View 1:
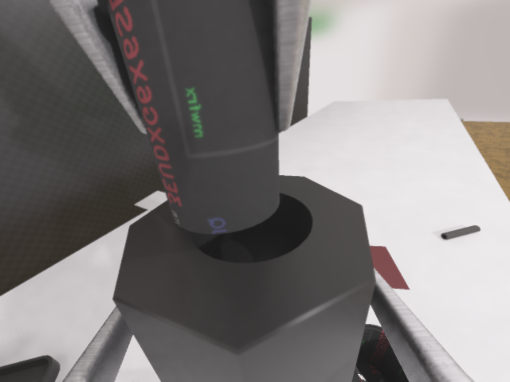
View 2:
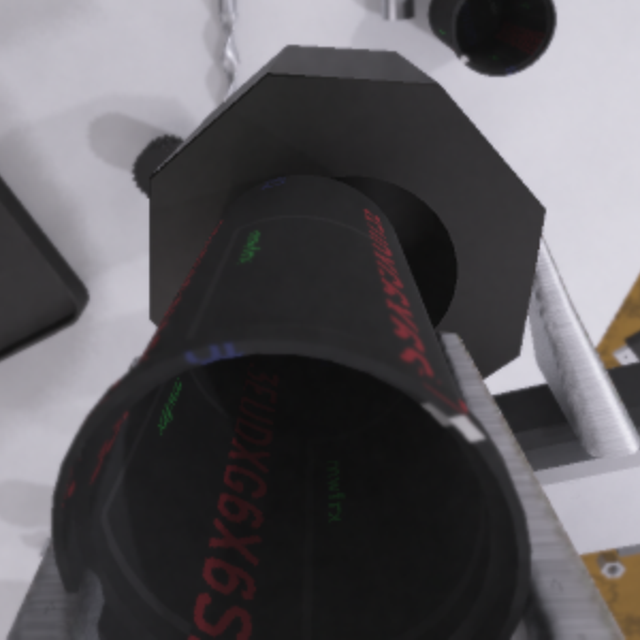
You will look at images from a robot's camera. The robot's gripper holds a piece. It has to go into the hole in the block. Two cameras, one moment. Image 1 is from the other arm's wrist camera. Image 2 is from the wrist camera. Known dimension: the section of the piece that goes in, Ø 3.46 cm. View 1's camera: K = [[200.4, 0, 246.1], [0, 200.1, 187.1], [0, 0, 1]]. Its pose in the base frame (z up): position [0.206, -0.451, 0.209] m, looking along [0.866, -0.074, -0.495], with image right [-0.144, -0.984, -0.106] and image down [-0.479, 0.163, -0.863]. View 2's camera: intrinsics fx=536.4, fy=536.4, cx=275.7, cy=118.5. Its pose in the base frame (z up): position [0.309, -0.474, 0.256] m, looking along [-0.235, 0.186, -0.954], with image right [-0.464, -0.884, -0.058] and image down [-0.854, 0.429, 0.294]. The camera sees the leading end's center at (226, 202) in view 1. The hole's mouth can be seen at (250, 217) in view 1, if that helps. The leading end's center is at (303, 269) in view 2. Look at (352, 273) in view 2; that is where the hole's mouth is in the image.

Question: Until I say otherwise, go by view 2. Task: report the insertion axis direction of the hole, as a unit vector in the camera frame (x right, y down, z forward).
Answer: [0.08, -0.22, 0.97]

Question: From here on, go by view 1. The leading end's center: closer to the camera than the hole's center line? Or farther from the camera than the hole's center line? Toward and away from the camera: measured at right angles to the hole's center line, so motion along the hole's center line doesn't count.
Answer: Farther

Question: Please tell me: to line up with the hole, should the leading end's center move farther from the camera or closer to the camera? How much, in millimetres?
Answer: 5.9 mm closer

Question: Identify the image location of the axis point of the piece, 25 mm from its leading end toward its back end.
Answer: (214, 123)

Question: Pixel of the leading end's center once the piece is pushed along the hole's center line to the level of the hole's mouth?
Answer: (228, 210)

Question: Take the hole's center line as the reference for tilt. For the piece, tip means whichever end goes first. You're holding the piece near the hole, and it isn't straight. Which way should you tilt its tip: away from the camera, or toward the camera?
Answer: away

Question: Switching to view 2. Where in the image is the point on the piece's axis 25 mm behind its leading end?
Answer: (297, 357)

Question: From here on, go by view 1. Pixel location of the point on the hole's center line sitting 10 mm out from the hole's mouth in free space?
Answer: (247, 188)

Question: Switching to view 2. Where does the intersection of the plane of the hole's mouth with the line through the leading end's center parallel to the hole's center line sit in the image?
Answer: (304, 259)

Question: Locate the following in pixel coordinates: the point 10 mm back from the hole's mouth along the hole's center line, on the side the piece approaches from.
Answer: (355, 303)
